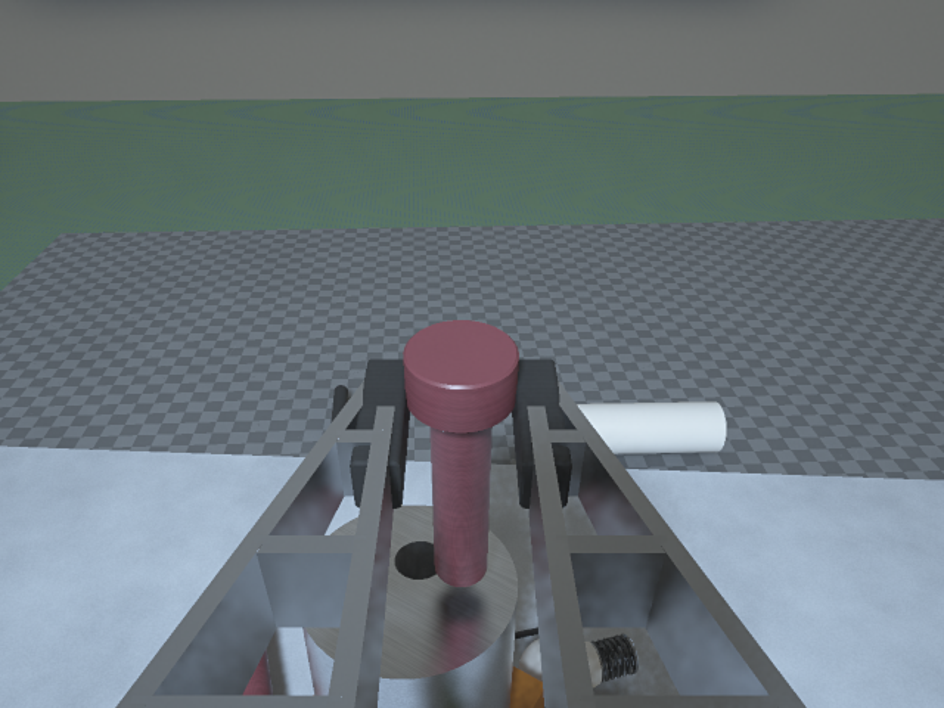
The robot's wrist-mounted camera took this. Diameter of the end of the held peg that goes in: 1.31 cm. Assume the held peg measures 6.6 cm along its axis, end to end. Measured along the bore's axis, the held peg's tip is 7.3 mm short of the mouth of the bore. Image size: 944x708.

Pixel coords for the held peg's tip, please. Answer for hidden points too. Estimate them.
(461, 564)

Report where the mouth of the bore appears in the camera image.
(419, 559)

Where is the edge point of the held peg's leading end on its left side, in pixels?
(434, 565)

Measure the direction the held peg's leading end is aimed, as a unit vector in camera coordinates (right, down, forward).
[0.00, 0.79, 0.61]

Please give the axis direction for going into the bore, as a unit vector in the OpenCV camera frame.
[0.00, 0.84, 0.55]

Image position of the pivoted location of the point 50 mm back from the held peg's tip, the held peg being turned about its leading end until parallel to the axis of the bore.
(462, 401)

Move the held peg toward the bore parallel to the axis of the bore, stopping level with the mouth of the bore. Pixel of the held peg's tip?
(460, 584)

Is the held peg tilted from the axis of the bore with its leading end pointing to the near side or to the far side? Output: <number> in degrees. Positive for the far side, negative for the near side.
5

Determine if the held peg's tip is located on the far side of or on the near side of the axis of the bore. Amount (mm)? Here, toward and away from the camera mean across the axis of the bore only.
Near side, 8.7 mm

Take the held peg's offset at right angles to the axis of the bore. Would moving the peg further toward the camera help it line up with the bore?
No

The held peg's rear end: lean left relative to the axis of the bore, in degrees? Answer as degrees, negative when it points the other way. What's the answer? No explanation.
0

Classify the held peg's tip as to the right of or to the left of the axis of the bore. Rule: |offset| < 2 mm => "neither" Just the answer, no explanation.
Right

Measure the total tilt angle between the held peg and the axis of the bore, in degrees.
5°
